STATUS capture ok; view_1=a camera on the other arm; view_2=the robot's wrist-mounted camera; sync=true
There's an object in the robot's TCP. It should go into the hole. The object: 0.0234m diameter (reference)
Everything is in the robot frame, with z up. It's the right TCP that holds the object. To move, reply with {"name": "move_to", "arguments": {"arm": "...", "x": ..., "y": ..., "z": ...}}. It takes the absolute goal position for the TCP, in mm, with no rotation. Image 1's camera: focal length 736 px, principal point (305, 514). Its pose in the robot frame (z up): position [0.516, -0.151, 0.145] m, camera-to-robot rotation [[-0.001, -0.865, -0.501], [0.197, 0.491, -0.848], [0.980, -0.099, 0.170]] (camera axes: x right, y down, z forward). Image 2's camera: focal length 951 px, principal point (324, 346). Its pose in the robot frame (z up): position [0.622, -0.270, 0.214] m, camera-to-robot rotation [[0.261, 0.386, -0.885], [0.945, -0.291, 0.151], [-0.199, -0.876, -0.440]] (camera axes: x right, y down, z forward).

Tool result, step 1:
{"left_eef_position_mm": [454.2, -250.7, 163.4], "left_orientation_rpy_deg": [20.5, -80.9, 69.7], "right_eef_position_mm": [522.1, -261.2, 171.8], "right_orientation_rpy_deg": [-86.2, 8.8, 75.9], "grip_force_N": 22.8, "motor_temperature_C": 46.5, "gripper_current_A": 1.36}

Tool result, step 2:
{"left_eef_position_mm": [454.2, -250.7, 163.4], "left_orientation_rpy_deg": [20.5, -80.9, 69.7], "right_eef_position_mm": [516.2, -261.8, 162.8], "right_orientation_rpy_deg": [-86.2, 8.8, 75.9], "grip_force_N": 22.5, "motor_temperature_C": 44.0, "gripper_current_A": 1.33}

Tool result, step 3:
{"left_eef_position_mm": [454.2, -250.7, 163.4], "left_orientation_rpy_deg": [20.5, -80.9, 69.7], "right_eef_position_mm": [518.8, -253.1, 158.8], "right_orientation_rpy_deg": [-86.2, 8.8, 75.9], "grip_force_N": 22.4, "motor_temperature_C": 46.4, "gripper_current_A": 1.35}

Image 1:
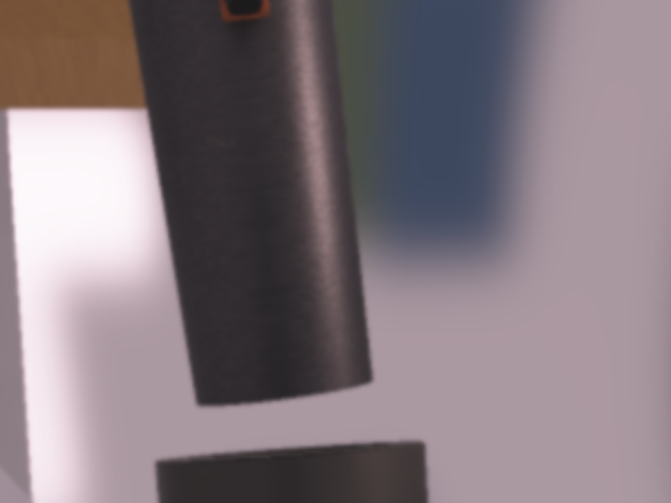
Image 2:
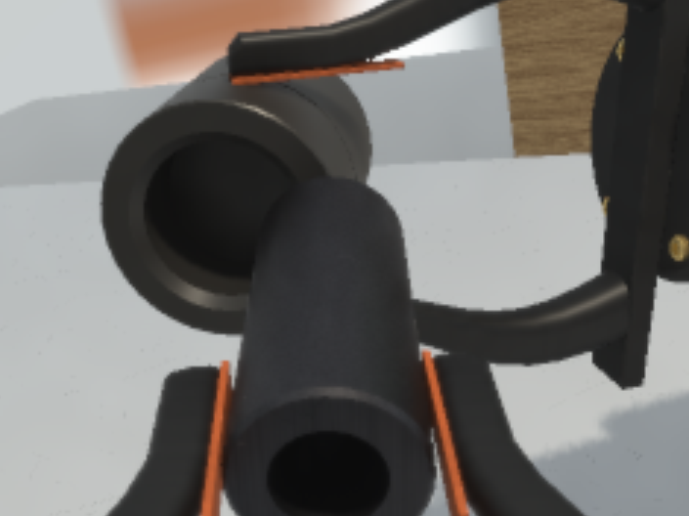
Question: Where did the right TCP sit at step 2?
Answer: [516.2, -261.8, 162.8]

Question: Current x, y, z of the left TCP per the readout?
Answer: [454.2, -250.7, 163.4]
